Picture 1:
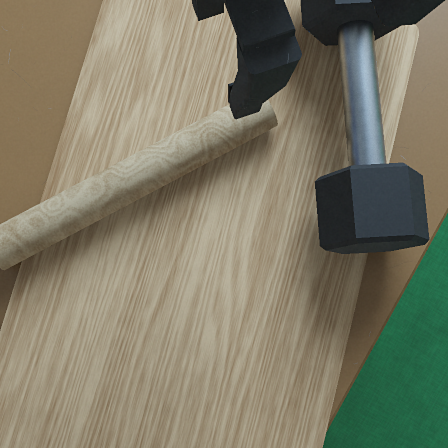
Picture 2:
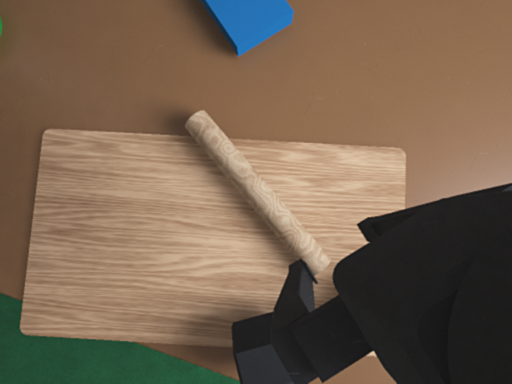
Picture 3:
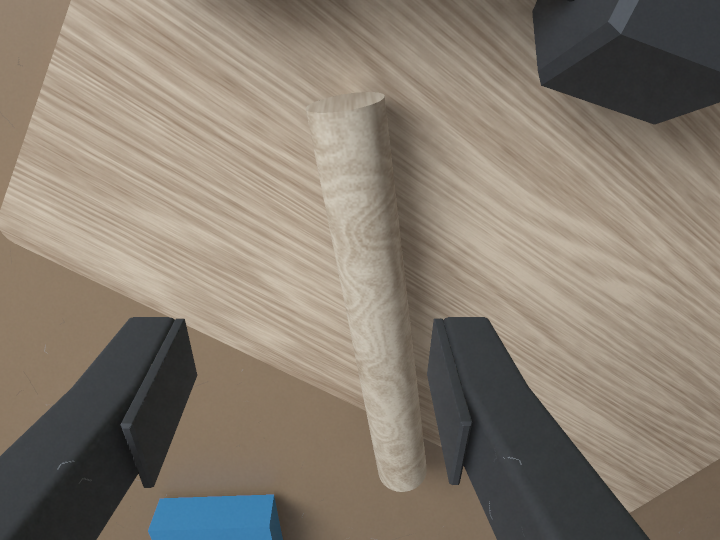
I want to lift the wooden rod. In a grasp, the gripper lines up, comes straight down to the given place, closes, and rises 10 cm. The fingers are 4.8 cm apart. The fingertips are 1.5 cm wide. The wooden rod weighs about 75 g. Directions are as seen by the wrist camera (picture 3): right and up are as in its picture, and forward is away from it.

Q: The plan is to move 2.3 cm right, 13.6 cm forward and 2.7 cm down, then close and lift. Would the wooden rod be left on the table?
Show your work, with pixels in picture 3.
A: Open fingertips: (337, 356) and (434, 356)
Their height above the table: 0.9 cm
Way in: clear.
The fingers overlap it by 1.9 cm from their tips.
Width at the pads: 3.0 cm
Once gripped, the pads press on it about 10° from head-on.
Weight: about 75 g
Center of mass: (380, 330), 2.0 cm horizontally from the middle of where it's gripped
The pads can hold that.
Answer: No
